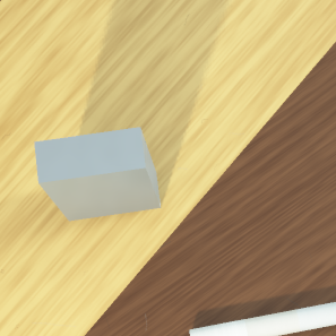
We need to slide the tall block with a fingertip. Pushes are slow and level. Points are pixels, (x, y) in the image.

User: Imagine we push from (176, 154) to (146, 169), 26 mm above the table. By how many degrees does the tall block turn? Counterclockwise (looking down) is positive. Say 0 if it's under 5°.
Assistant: 0
